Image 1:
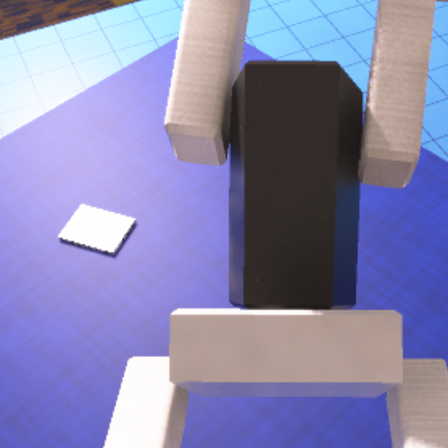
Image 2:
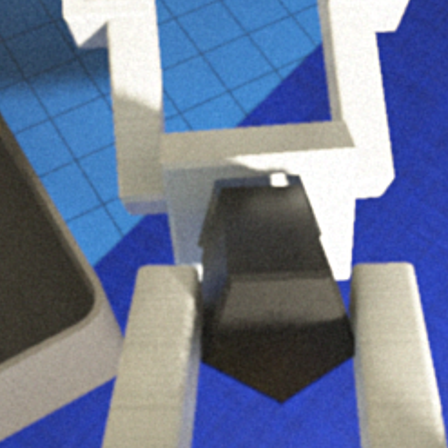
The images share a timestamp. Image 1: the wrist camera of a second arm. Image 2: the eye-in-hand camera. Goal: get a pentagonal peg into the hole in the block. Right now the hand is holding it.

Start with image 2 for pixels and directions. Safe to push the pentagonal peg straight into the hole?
No. Tilt the pentagonal peg's back end 14° to the far side, pivoting on its tip. Turn it 2° counterclockwise, as seen from its back end. Then slide it straight in.
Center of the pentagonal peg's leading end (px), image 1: (291, 308)
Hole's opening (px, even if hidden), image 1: (290, 325)
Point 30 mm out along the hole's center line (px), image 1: (291, 208)
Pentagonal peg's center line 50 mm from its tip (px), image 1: (295, 94)
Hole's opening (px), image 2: (260, 223)
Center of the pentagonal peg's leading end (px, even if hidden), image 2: (261, 234)
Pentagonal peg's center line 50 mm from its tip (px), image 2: (280, 330)
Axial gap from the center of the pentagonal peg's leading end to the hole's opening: 4.5 mm
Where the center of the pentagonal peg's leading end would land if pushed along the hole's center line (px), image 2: (260, 224)
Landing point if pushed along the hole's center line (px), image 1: (290, 326)
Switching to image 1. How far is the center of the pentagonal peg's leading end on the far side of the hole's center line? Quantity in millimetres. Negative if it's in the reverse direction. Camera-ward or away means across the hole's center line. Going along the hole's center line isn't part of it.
0.3
